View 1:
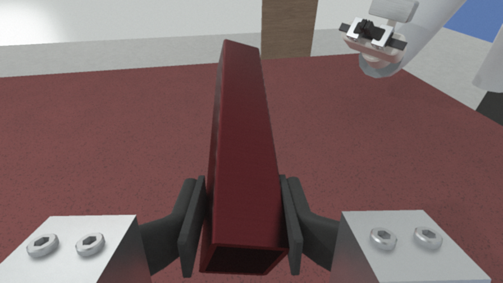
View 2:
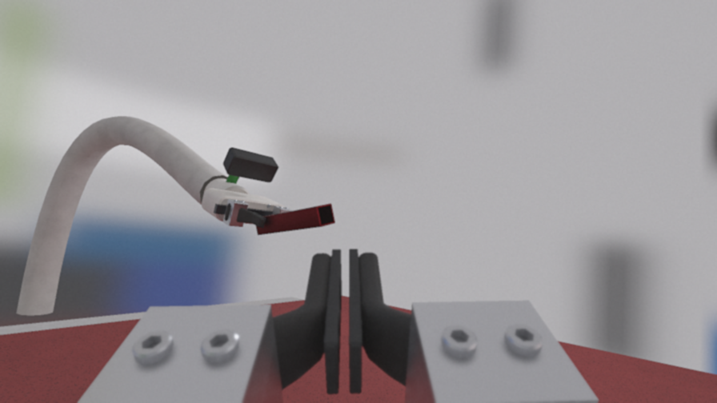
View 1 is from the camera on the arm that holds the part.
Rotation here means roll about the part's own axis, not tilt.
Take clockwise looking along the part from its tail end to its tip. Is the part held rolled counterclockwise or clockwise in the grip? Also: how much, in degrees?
16 degrees clockwise
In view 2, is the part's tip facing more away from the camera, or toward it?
toward
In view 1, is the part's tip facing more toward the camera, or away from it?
away
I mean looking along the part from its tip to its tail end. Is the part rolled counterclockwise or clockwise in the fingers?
counterclockwise
